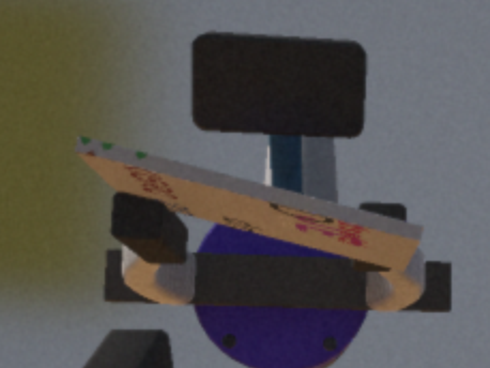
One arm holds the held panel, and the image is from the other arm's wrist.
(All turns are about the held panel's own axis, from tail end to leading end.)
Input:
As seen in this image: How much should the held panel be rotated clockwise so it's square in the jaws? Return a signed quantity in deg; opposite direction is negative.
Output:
-13
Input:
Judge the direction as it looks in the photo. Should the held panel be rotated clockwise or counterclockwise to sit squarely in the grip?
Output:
counterclockwise
